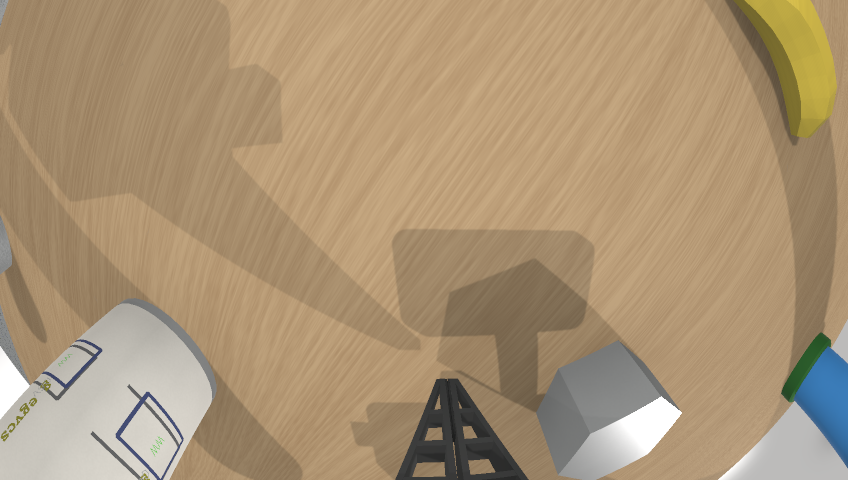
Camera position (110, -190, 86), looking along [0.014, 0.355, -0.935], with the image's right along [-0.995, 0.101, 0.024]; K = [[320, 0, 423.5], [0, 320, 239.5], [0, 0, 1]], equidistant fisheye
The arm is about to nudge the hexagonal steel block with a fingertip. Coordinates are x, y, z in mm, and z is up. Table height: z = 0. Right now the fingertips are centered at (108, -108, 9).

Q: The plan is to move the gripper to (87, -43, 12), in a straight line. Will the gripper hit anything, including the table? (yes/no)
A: no
